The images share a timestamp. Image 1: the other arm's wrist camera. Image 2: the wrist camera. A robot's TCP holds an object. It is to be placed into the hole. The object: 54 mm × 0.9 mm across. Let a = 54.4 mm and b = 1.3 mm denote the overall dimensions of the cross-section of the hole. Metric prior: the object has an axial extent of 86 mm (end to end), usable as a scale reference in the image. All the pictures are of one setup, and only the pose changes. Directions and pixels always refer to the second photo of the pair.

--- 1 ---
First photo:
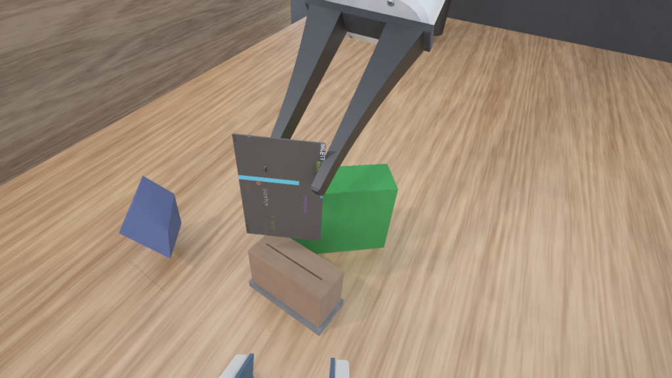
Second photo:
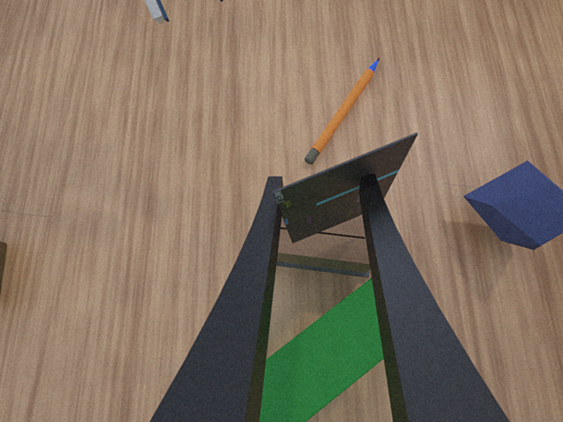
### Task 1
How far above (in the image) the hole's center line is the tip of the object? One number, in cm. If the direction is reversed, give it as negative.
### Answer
-0.09
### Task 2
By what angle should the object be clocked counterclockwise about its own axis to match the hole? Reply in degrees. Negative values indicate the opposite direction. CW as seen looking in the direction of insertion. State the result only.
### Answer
-30.0
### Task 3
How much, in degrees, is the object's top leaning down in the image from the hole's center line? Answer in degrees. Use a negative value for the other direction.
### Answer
0.4
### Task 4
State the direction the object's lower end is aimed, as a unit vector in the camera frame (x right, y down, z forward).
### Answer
[0.09, 0.29, 0.95]

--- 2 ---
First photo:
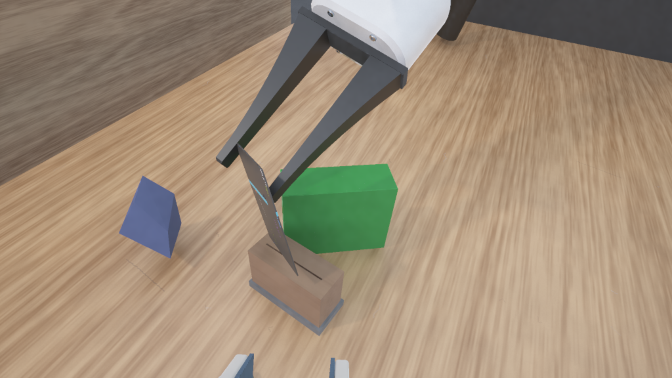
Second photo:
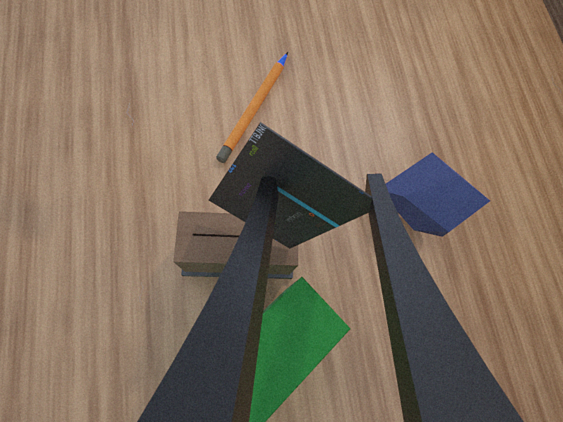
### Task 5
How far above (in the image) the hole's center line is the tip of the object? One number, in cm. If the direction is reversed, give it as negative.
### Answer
0.49
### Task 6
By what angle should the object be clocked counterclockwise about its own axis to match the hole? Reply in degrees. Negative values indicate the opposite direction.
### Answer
24.6
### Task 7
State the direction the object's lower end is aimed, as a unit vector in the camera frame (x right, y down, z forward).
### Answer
[-0.40, 0.28, 0.87]

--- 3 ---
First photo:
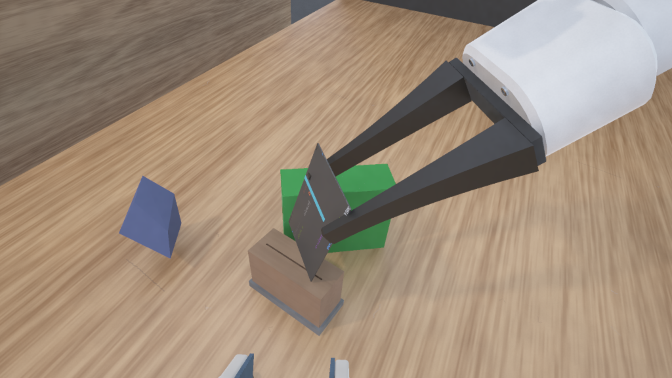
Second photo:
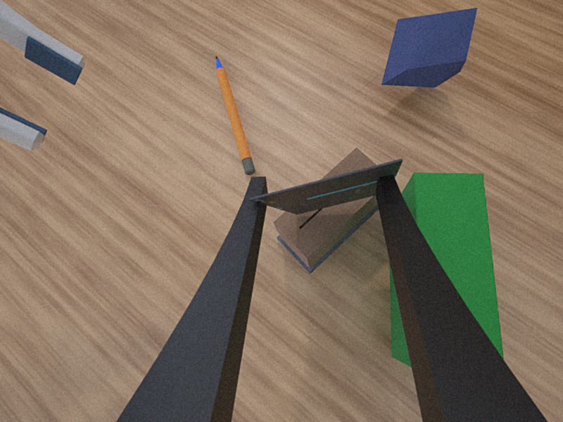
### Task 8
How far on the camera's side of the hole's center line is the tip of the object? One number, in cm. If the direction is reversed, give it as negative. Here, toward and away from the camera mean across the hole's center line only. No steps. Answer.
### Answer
0.47
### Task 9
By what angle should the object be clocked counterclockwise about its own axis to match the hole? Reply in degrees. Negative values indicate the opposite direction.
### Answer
31.6
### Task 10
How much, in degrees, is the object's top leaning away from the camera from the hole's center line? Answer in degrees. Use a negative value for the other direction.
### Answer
-13.8
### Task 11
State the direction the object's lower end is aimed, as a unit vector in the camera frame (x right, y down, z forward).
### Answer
[0.22, 0.08, 0.97]
